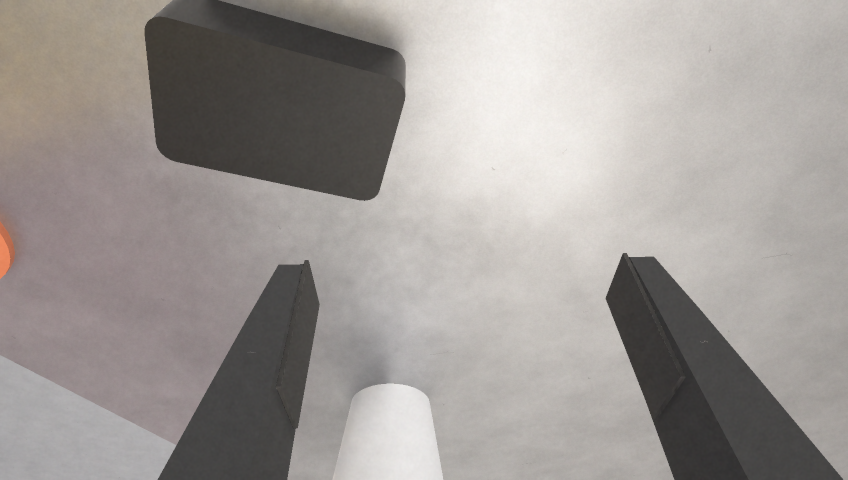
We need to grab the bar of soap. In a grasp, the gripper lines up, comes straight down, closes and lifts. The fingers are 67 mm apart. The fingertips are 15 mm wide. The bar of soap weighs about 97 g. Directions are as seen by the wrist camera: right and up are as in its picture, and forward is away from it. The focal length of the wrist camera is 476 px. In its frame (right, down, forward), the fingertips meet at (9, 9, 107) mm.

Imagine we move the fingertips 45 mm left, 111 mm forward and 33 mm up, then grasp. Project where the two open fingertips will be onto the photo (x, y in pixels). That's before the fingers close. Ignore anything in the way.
(272, 187) and (418, 184)

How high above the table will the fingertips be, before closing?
8 mm

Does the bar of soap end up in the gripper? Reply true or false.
false

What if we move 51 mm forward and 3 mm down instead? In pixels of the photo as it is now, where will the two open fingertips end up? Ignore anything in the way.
(350, 278) and (552, 274)

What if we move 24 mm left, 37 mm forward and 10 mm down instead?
(262, 306) and (484, 301)

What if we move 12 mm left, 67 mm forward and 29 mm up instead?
(324, 185) and (508, 182)

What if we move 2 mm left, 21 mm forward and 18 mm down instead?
(326, 343) and (575, 337)
